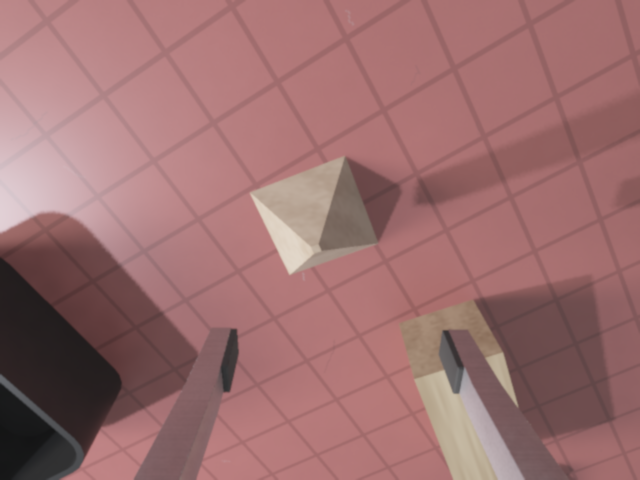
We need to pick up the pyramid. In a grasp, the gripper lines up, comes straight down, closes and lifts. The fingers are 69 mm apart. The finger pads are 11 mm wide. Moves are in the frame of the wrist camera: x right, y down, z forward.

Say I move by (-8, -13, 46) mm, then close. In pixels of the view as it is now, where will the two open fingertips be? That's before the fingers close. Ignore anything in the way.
(239, 287) and (395, 289)

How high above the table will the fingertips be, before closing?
20 mm

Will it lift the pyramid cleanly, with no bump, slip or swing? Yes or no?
No

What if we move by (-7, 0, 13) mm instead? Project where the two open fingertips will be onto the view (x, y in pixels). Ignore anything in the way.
(226, 333) and (413, 334)

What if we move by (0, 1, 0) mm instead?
(238, 344) and (439, 345)

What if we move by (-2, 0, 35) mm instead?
(249, 322) and (414, 323)

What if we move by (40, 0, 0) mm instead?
(355, 340) and (556, 341)
